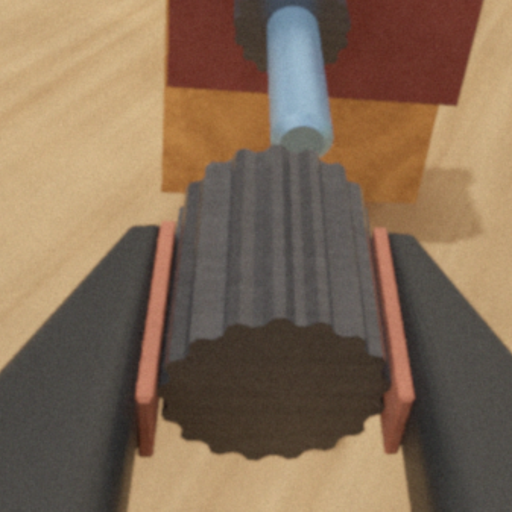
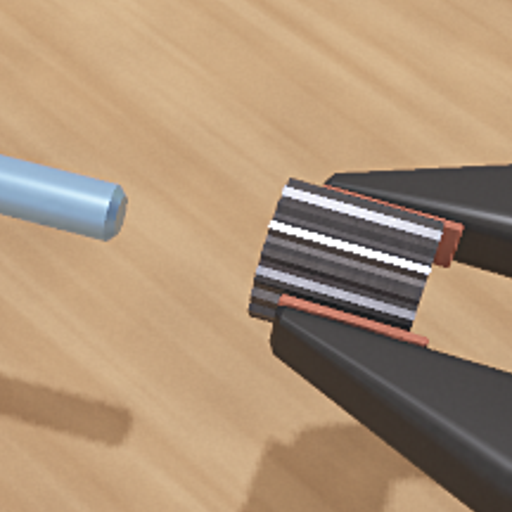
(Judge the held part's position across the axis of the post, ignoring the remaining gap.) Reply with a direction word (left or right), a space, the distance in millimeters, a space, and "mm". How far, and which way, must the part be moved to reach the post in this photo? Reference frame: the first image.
right 4.0 mm
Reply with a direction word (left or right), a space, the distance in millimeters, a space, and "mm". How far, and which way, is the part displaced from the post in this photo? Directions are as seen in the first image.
left 4.0 mm
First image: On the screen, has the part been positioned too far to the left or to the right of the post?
It has been positioned too far to the left.
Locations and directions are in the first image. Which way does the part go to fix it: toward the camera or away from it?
Away from the camera, 7.7 mm.
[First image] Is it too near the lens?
Yes
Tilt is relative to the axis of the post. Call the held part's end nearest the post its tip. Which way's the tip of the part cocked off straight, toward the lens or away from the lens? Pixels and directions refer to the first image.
Toward
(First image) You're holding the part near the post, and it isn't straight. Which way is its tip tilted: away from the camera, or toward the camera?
toward
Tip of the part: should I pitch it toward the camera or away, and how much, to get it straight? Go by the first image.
Away, 2°
